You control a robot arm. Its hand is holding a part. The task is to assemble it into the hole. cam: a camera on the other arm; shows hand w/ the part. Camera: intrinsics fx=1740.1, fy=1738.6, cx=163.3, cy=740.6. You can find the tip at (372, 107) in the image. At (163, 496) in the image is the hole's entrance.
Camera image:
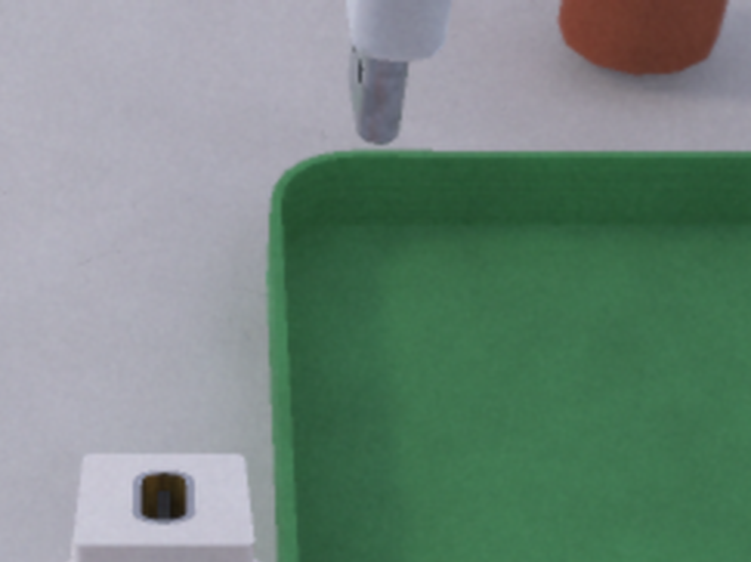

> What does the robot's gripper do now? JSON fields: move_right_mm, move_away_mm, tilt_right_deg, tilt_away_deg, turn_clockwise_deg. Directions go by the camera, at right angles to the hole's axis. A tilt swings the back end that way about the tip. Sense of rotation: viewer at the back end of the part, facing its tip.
{"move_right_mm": -12.2, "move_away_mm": -2.6, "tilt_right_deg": -3, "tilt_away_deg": 23, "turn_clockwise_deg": 1}
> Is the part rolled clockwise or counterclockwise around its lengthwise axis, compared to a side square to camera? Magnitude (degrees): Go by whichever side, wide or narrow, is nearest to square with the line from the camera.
9.5° counterclockwise
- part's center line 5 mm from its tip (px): (382, 27)
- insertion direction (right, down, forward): [0.00, 0.88, 0.48]
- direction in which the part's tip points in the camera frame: [-0.02, 0.62, 0.78]
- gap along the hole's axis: 24 mm
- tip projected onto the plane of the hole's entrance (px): (351, 486)
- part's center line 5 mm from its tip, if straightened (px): (377, 16)
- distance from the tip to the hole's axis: 12 mm
